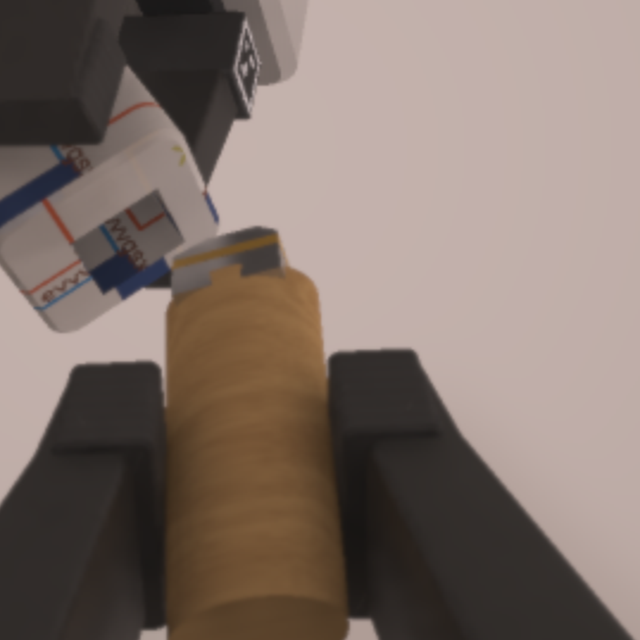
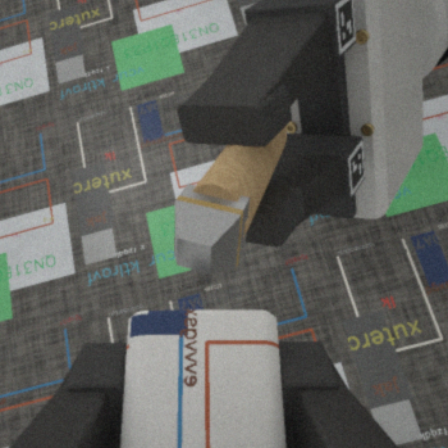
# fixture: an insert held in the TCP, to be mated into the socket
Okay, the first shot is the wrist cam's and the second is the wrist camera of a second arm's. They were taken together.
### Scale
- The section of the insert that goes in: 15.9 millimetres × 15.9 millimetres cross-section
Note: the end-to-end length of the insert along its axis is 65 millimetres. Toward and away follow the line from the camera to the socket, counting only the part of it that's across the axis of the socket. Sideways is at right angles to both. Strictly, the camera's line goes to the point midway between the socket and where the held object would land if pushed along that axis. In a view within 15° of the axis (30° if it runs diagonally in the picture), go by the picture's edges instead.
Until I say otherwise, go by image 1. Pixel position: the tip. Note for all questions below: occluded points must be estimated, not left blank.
[239, 252]
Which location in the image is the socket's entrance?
[129, 243]
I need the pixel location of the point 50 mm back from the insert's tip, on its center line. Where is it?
[251, 517]
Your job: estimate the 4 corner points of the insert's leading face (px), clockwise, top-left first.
[206, 238], [256, 225], [271, 265], [222, 278]
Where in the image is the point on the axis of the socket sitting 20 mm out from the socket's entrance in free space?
[189, 331]
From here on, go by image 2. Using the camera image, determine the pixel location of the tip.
[193, 256]
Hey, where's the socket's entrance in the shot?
[192, 331]
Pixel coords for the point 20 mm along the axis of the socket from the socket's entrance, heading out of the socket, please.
[193, 255]
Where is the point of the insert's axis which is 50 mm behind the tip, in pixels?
[252, 156]
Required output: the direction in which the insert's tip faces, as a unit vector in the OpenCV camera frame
[-0.33, 0.54, -0.77]
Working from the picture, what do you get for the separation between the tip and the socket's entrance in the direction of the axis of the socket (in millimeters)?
13.4 mm
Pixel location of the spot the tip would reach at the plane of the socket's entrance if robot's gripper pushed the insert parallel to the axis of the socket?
[193, 311]
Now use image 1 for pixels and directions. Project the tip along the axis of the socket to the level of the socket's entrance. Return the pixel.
[197, 197]
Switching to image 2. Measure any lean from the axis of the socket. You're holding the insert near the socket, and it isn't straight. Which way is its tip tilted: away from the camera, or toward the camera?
toward
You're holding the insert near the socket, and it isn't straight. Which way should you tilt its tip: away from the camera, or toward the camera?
away
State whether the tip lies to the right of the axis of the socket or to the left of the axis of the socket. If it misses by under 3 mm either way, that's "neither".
neither
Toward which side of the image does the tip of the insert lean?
Left
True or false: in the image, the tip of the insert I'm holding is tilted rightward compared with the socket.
False
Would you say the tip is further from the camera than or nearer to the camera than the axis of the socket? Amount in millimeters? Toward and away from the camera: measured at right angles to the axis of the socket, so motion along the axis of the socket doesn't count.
nearer, 13.2 mm
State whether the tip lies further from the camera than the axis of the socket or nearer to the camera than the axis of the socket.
nearer
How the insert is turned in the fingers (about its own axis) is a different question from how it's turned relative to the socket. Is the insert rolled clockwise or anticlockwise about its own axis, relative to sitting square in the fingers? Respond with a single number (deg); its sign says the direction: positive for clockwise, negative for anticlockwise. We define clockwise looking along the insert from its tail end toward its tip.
-15
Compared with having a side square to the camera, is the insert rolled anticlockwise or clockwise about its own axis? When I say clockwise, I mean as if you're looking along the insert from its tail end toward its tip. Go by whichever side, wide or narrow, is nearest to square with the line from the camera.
clockwise
